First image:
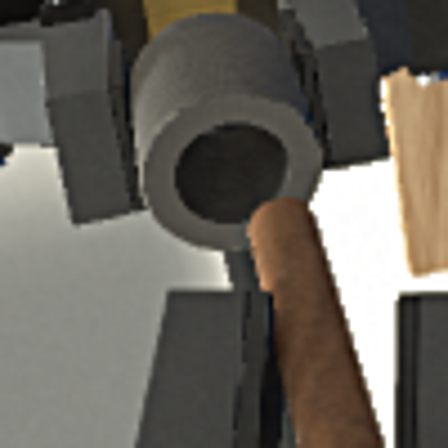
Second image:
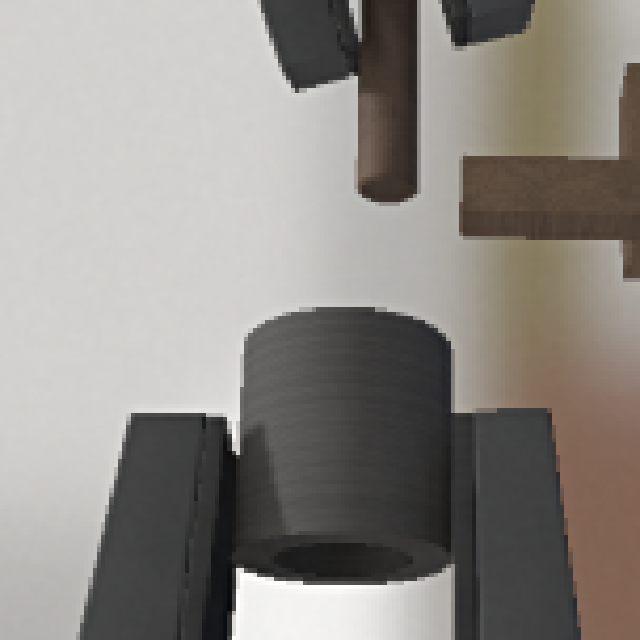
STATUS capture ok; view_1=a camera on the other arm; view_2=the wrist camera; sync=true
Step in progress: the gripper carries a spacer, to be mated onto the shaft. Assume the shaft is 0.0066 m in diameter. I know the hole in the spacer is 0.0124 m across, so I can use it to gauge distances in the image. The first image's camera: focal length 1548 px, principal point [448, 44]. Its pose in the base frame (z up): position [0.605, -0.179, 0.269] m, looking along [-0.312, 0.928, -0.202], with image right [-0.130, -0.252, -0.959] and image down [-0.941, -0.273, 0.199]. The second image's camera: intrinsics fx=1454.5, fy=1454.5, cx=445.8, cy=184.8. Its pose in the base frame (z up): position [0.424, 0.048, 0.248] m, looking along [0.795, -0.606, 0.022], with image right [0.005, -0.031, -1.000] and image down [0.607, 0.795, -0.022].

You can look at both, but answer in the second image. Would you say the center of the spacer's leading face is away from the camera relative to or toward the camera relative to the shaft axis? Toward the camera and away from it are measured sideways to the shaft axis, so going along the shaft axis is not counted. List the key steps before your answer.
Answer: The second image: leading end at [348, 346], shaft at [387, 191]
The first image: leading end at [233, 174], shaft at [283, 224]
Let g be the gap along the axis, d the offset away from the second image's camera, and s the offset to the right in the second image
s ≈ -3.6 mm
In the second image it looks 14.8 mm out along the axis: 0.88 g + 0.47 d + 0.01 s = 14.8
In the first image it looks 6.6 mm out along the axis: 0.55 g + 0.84 d - 0.02 s = 6.6
Solving: g = 19.5 mm, d = -5.0 mm
Answer: toward
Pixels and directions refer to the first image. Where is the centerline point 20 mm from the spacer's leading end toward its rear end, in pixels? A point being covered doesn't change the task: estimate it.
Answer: [214, 89]
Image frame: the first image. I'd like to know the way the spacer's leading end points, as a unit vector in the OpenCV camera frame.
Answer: [0.23, 0.43, -0.87]
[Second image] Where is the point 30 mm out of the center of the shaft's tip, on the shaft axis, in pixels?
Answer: [384, 471]
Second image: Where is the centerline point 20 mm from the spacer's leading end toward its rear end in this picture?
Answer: [342, 556]
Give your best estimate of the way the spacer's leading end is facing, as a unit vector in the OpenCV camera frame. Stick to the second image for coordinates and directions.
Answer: [-0.01, -0.88, 0.47]
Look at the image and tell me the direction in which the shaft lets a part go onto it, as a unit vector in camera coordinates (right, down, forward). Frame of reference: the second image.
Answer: [-0.01, -0.88, 0.47]
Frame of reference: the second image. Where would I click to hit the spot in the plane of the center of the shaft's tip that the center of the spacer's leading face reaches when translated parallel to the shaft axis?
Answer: [352, 168]
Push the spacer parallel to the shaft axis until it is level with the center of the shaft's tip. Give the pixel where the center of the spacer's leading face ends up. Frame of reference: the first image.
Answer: [256, 274]
